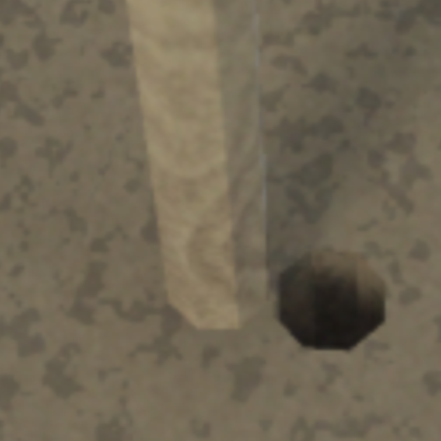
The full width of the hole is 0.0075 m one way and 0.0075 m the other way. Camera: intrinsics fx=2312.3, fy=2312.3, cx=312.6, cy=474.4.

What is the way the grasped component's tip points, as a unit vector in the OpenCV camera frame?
[0.01, 0.38, 0.92]

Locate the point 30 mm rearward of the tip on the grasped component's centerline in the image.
(195, 37)

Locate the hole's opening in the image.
(330, 299)

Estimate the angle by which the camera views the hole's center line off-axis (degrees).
25 deg

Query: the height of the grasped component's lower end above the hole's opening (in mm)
2.1 mm

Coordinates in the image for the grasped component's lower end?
(219, 283)

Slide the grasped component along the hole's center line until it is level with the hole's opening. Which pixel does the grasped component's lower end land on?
(220, 296)

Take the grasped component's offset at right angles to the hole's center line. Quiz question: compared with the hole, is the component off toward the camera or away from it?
Away from it

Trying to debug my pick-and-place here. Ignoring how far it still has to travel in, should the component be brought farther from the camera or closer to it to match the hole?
Closer

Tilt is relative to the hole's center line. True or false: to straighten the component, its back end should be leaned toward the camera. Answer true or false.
true

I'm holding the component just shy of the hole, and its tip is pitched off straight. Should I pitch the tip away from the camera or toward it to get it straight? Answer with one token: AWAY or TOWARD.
AWAY
